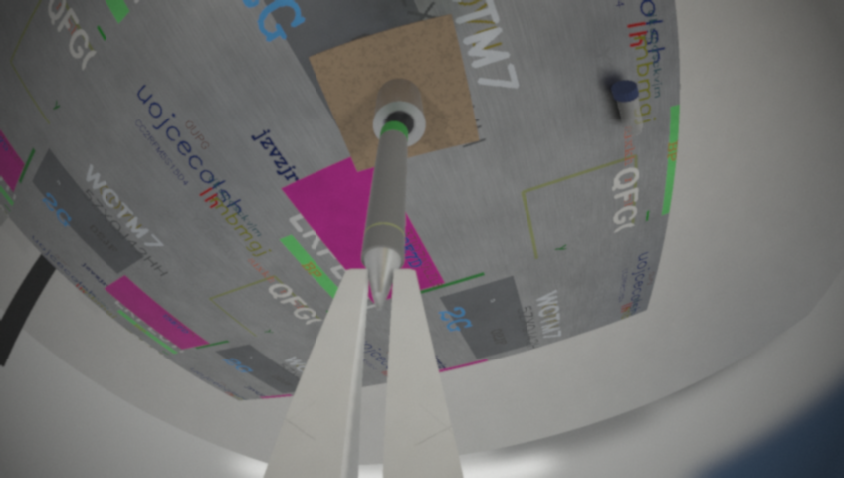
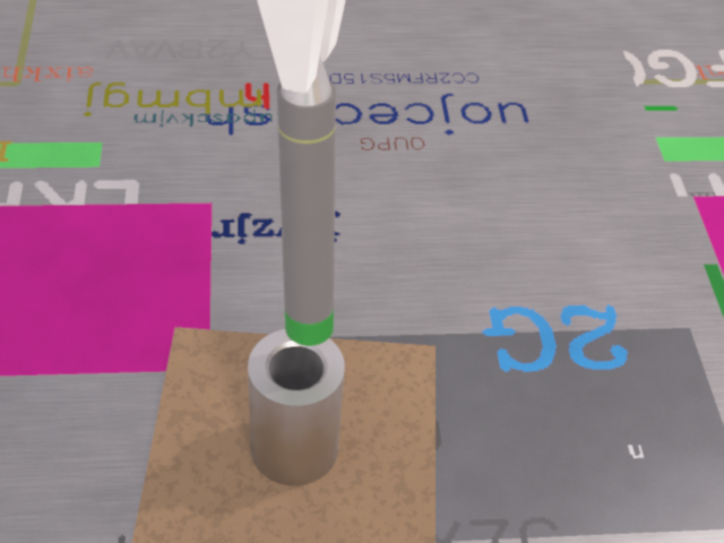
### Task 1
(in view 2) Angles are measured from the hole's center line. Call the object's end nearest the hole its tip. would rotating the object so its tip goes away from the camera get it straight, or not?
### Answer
yes

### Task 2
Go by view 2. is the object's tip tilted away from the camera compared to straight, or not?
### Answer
no

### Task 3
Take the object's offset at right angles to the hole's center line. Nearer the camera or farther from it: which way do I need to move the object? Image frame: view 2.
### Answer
Nearer the camera.

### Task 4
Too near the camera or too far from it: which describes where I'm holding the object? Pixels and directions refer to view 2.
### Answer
Too far from it.

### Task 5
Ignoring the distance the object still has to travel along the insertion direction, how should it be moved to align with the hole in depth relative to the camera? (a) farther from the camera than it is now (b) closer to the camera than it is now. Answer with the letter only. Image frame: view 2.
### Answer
b

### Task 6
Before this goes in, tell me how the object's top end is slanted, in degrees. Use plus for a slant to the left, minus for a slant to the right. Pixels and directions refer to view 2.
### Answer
+2°

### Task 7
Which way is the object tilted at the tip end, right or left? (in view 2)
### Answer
Right

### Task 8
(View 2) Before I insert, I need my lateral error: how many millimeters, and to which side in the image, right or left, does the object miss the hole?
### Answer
4 mm, right

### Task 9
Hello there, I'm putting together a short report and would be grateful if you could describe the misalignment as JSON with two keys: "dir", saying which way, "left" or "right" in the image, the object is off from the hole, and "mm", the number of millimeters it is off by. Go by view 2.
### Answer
{"dir": "right", "mm": 4}
